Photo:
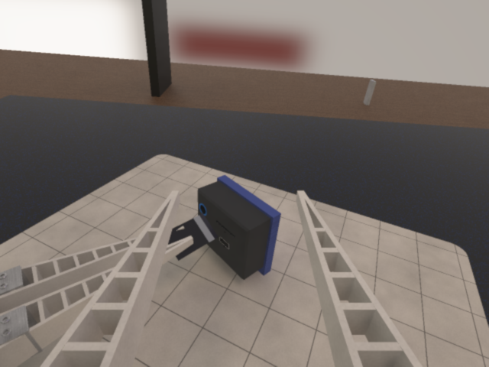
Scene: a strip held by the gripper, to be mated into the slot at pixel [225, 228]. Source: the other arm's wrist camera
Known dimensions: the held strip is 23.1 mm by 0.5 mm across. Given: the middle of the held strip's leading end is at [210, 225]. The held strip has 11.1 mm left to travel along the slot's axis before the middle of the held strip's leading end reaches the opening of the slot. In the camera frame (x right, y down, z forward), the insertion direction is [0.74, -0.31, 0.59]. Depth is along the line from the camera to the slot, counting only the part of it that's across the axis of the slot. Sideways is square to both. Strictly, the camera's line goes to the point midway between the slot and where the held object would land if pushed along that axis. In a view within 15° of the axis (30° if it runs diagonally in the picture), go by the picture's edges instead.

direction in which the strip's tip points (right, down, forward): [0.66, -0.30, 0.69]
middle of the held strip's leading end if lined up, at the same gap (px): [214, 234]
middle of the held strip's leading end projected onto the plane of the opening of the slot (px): [221, 219]
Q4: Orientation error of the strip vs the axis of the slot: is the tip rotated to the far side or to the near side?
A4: far side
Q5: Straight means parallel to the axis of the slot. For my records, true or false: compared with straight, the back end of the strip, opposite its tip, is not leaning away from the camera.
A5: True
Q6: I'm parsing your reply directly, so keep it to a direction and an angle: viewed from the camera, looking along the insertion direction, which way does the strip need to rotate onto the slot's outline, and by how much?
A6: counterclockwise 31°
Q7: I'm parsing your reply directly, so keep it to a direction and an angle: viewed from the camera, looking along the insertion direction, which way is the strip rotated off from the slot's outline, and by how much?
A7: clockwise 31°
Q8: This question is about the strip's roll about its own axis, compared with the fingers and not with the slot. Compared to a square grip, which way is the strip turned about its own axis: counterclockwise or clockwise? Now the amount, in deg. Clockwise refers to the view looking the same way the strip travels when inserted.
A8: clockwise, 31°
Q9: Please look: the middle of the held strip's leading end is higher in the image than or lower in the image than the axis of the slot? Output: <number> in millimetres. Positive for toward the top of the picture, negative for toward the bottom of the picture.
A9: 8.1
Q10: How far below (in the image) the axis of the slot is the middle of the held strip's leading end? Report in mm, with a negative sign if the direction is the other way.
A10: -8.1
